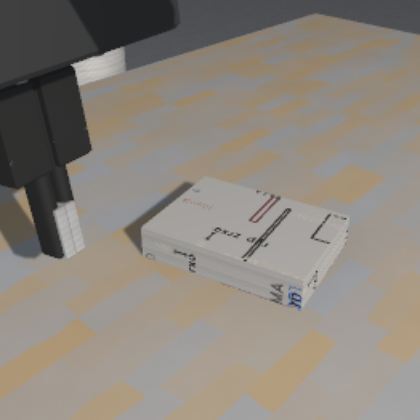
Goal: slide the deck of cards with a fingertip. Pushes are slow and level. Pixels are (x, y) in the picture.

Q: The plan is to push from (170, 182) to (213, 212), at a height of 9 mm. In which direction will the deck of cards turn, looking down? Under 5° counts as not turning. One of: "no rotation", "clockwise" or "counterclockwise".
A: no rotation
